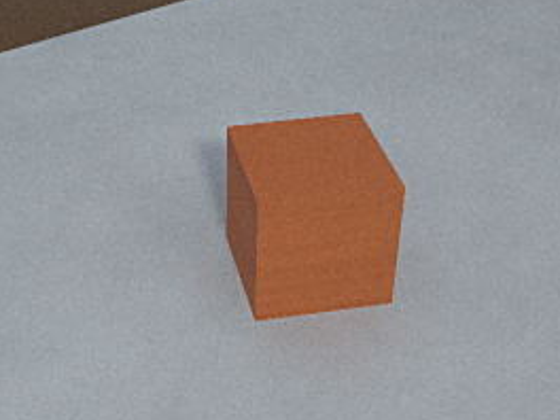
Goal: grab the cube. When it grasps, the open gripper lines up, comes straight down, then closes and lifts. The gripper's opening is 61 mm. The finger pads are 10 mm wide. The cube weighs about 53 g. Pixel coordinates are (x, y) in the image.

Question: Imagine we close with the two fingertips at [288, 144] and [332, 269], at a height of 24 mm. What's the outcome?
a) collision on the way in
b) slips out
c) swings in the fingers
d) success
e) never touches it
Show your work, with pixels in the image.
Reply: Way in: clear.
The fingers overlap it by 15 mm from their tips.
Width at the pads: 39 mm
Once gripped, the pads press on it head-on.
Weight: about 53 g
Center of mass: [308, 214], 0 mm horizontally from the middle of where it's gripped
The pads can hold that.
Answer: d
